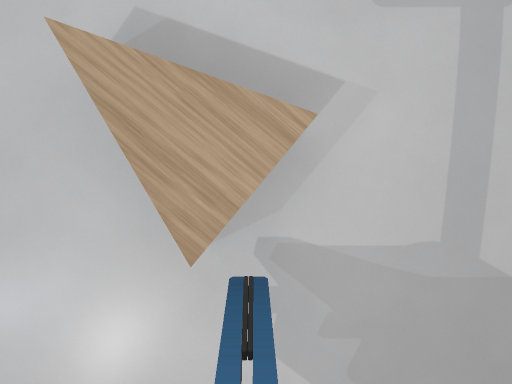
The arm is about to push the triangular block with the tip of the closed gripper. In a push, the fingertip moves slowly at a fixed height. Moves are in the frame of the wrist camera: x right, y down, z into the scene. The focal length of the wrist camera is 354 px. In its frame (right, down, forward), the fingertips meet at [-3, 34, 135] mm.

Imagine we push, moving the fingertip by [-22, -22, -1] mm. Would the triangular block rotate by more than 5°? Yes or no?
Yes
